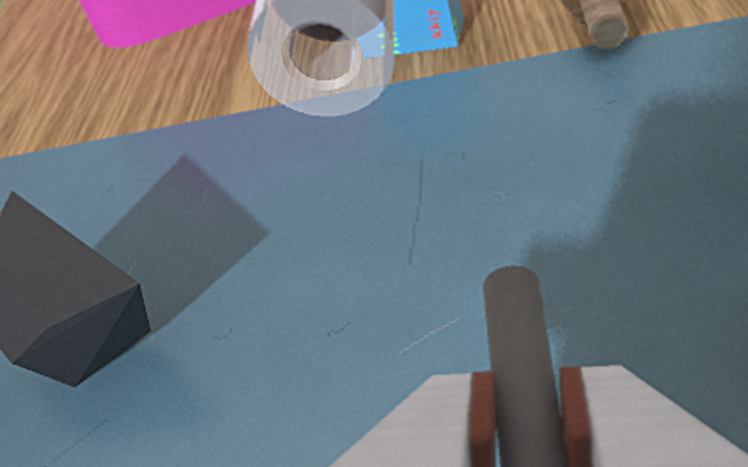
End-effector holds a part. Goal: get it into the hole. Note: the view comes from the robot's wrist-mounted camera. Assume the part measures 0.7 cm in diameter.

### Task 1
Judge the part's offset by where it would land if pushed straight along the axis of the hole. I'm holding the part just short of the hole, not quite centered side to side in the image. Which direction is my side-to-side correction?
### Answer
Leftward.
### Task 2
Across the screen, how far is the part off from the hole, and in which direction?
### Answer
21.4 mm to the right
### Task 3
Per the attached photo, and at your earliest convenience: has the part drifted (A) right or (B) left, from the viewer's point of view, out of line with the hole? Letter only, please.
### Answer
A
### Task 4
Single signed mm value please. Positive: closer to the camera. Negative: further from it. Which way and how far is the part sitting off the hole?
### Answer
-23.0
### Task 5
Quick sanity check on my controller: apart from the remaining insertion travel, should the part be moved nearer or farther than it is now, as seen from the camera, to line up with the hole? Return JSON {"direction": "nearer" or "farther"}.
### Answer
{"direction": "nearer"}
